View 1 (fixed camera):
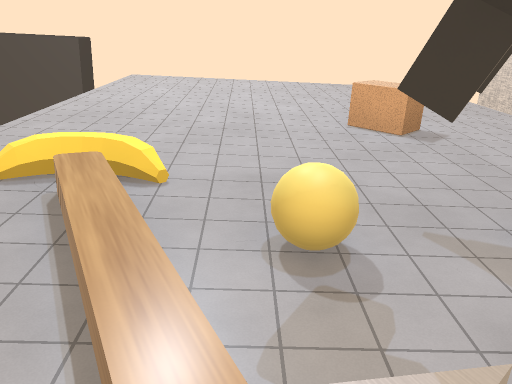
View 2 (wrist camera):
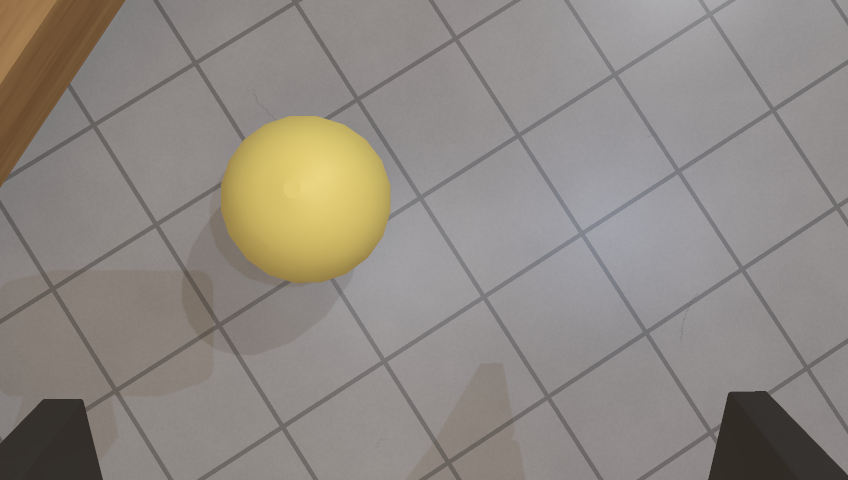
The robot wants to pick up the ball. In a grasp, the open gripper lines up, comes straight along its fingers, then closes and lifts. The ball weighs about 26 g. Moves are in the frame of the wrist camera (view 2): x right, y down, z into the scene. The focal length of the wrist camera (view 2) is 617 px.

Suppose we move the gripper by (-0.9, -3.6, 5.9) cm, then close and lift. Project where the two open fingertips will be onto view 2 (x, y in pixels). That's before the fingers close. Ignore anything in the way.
(183, 236) and (574, 234)

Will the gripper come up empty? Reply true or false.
false
